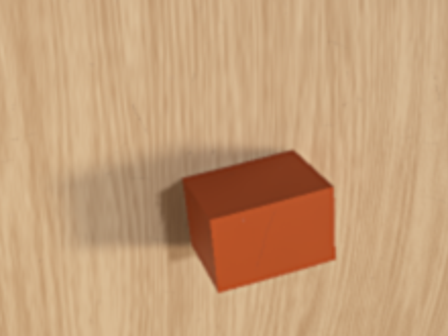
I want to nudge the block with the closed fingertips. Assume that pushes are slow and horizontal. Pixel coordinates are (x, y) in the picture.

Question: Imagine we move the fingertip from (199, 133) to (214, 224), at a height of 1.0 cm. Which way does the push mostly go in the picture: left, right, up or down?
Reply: down

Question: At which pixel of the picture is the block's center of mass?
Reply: (258, 218)

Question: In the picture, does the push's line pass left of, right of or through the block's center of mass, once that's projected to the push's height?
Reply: Left of it

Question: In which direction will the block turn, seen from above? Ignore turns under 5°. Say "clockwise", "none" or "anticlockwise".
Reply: anticlockwise
